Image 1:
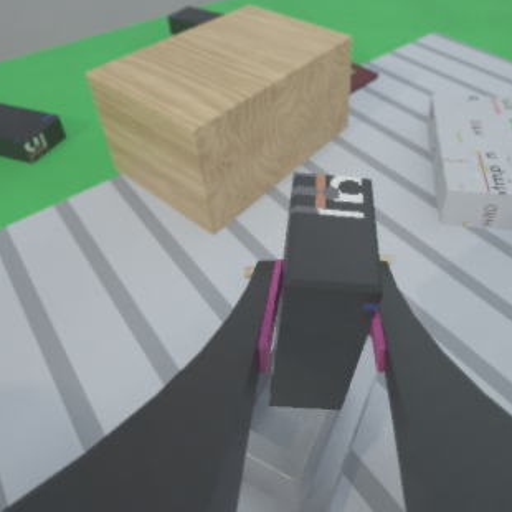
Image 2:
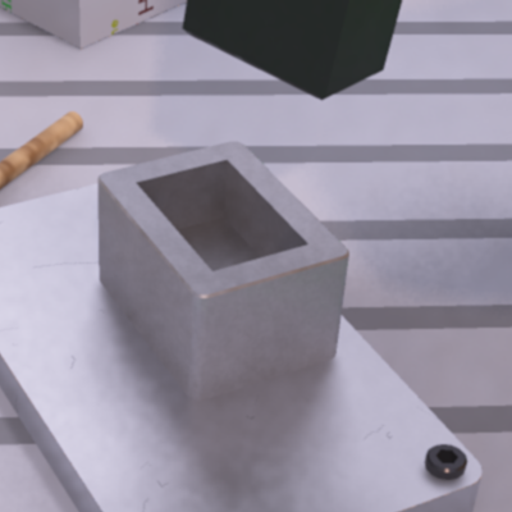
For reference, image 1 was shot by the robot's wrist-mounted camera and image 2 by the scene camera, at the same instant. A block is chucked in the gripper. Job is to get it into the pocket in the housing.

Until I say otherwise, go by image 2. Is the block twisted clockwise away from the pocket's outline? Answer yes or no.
No

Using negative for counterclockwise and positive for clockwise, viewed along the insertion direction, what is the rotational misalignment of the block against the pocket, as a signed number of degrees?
-25°

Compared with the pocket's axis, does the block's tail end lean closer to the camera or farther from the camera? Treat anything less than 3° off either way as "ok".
Farther

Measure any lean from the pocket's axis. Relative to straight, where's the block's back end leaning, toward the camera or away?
It's leaning away from the camera.

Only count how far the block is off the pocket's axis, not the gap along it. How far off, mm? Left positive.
-8 mm

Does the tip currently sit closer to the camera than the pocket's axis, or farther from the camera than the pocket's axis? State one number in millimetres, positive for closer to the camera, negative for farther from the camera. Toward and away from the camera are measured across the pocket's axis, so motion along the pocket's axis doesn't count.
-3

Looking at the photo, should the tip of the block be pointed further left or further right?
It should be pointed further right.
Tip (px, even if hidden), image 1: (306, 351)
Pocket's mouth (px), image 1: (284, 387)
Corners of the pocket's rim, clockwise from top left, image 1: (280, 335), (330, 357), (288, 450), (232, 420)
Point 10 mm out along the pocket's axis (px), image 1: (282, 369)
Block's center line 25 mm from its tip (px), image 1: (318, 297)
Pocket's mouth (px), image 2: (220, 212)
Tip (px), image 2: (281, 55)
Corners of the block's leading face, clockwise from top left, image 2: (189, 35), (245, 13), (373, 74), (321, 100)
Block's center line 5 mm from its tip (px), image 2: (288, 24)
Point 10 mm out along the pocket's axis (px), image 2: (223, 161)
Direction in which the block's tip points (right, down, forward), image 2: [-0.17, 0.75, 0.64]
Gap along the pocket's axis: 28 mm
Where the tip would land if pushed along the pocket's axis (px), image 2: (269, 204)
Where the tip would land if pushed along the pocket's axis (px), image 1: (308, 404)

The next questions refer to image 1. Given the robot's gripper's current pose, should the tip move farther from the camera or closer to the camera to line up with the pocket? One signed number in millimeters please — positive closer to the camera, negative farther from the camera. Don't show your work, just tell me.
-6

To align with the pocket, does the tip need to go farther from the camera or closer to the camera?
Farther
